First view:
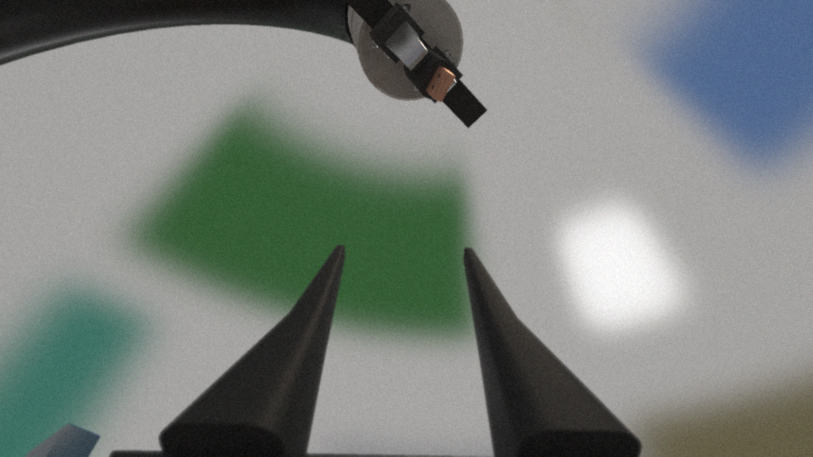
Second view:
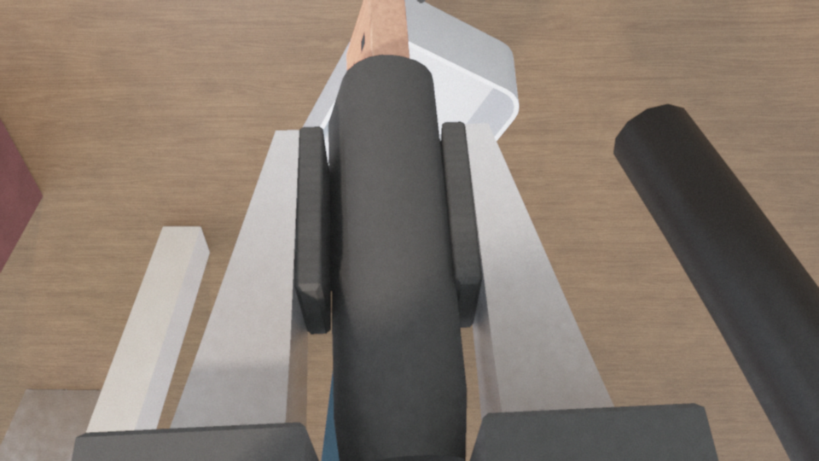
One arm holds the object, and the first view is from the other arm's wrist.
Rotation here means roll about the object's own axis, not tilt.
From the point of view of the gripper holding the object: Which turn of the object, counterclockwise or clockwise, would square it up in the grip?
Counterclockwise
